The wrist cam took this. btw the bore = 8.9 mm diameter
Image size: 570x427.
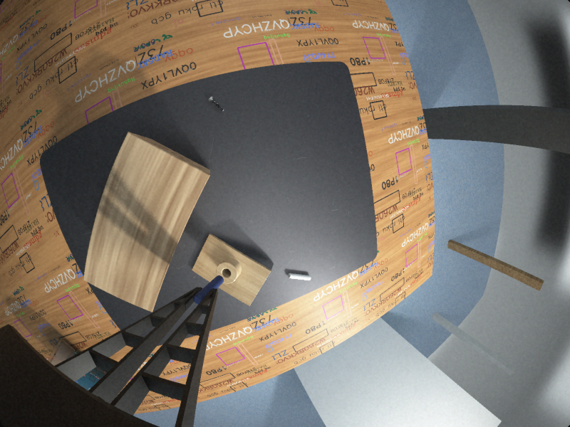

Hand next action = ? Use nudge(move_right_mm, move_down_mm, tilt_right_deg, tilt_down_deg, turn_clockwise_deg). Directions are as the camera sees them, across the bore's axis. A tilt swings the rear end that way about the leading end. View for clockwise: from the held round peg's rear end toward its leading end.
nudge(0.0, -0.1, 0, 0, 0)
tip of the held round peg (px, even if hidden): [219, 279]
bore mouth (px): [226, 273]
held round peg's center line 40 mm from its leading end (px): [202, 296]
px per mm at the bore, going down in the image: 1.0
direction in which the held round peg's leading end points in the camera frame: [0.04, -0.03, 1.00]
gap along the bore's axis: 19.2 mm
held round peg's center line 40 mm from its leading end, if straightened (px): [202, 296]
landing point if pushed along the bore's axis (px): [226, 273]
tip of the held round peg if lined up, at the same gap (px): [219, 279]
